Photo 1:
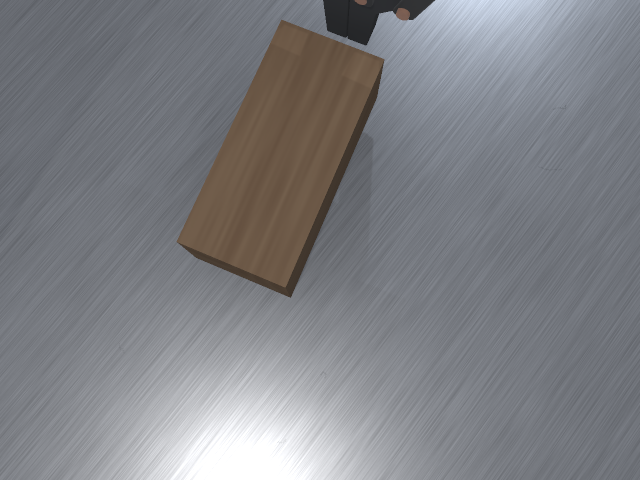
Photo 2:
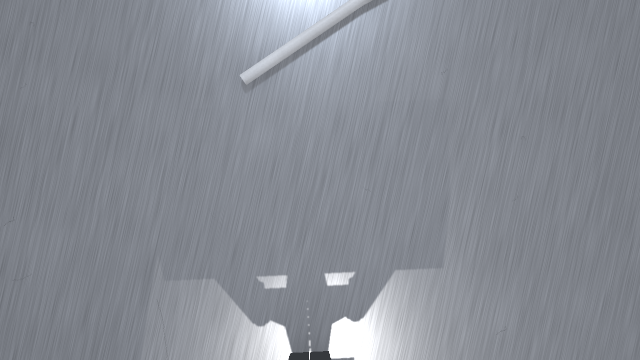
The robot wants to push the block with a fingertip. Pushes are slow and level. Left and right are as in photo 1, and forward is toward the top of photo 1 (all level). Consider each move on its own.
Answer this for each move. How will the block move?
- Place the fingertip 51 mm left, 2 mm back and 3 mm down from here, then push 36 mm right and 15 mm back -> It slides, and turns clockwise by about 30° (seen from above).
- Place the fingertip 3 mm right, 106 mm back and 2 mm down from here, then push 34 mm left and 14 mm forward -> It slides, and turns clockwise by about 30° (seen from above).
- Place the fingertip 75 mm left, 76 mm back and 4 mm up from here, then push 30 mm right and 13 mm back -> It slides, and turns counterclockwise by about 25° (seen from above).
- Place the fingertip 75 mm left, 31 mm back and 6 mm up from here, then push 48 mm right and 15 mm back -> It slides, and turns clockwise by about 15° (seen from above).
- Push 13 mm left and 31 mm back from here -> It slides along with almost no turn.
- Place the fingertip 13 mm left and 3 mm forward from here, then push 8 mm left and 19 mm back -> It slides along with almost no turn.
